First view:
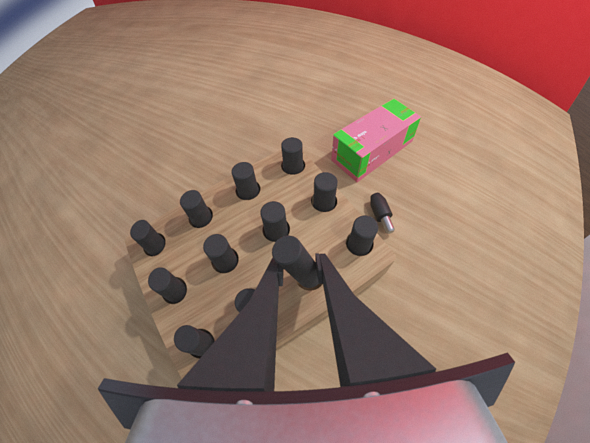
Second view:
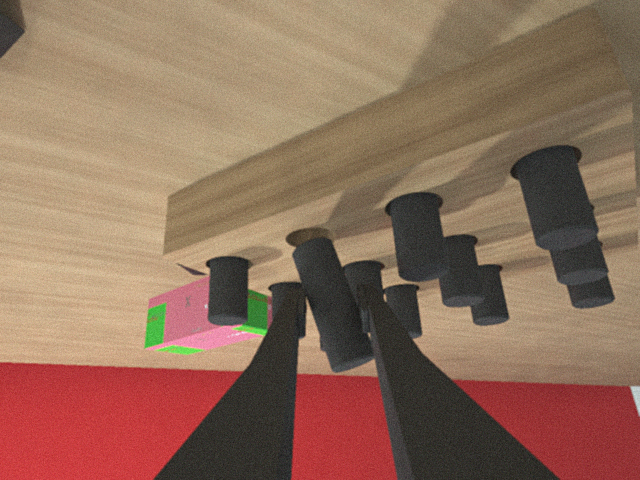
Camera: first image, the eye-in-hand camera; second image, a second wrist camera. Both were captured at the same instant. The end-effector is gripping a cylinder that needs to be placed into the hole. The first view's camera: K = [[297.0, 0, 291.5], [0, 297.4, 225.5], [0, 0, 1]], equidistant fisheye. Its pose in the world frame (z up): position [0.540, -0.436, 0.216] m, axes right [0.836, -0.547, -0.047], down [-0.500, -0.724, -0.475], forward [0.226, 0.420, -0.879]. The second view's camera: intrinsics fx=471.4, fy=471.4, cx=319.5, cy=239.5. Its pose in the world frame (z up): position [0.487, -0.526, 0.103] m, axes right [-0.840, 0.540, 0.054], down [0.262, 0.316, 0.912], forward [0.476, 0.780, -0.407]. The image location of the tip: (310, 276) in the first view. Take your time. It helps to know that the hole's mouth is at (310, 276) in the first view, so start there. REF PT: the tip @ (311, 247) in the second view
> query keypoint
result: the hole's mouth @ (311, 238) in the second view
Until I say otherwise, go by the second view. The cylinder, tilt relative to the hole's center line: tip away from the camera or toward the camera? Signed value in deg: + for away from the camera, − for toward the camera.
0

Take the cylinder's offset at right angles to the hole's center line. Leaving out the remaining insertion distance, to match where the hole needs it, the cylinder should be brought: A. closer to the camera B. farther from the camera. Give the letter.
B

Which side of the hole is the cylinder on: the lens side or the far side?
the lens side

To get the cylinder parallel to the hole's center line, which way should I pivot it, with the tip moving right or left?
Right

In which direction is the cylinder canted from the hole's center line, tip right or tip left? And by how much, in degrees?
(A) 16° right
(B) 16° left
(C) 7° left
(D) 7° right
B
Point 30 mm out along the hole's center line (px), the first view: (310, 259)
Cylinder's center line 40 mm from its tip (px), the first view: (290, 254)
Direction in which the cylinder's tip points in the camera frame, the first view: [0.32, 0.44, 0.84]
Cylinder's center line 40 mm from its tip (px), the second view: (347, 345)
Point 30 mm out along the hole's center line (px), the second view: (315, 313)
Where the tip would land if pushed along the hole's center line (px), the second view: (311, 237)
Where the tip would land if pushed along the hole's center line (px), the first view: (310, 278)

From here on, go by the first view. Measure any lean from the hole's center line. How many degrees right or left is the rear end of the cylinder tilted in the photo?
16° left.
